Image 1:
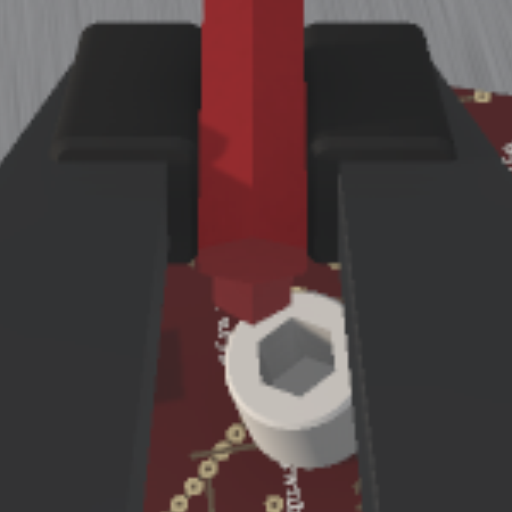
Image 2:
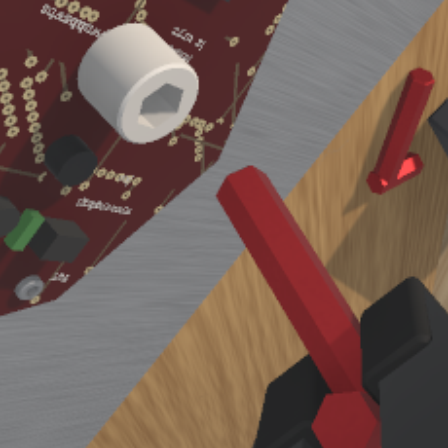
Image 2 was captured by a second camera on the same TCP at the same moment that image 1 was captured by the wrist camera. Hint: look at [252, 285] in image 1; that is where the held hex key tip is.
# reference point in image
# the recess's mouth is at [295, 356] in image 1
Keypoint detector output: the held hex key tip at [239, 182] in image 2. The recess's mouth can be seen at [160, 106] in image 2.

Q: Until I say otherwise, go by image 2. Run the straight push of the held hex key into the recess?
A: Not yet. Tilt the held hex key's back end 11° right and 4° farther from the camera, pivoting on its tip. Roll it 6° counterclockwise, as seen from its back end. Move the held hex key 2 mm farther from the camera. Then guide it straight in.
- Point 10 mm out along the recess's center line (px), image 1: [276, 303]
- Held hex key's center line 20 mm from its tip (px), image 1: [252, 174]
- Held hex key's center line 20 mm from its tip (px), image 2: [319, 313]
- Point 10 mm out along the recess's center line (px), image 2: [208, 155]
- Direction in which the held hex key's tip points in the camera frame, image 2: [-0.50, -0.77, 0.39]
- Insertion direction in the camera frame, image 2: [-0.67, -0.67, 0.33]
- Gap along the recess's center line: 17 mm
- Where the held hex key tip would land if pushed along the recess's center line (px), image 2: [156, 98]
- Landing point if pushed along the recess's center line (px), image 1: [288, 376]

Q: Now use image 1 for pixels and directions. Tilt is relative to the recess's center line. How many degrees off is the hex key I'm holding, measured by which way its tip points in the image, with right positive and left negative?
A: -8°

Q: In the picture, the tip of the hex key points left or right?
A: left

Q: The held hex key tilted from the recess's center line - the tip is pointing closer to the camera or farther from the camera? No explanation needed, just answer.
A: Farther
